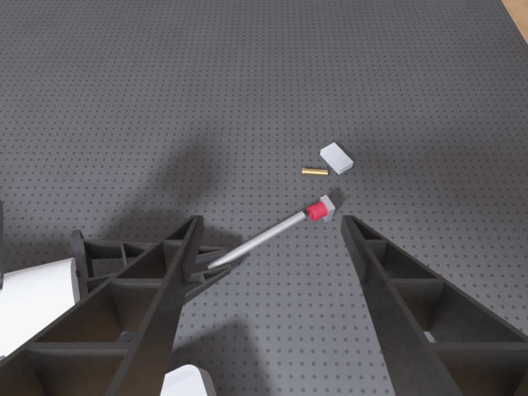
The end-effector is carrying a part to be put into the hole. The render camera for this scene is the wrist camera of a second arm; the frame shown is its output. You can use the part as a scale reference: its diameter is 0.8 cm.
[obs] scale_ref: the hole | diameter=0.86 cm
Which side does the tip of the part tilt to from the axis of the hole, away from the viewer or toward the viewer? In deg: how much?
Away, 2°

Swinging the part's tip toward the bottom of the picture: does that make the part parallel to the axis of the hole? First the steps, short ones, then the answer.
Tip at (303, 214)
50 mm back along its center line: (256, 241)
If it were straight, that would be at (253, 237)
The difference has a component of 5.4 px toward the bottom of the picture
At about 1.14 px/mm, that's 5.4 / 1.14 = 4.7 mm
Its rear end leans asin(4.7 / 50) = 5° that way, so its tip points toward the top of the picture
Final answer: Yes
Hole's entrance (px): (310, 214)
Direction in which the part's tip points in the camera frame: [0.85, -0.46, 0.25]
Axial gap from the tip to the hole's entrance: 7.1 mm
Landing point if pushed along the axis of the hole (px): (309, 211)
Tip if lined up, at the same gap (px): (303, 217)
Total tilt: 6°
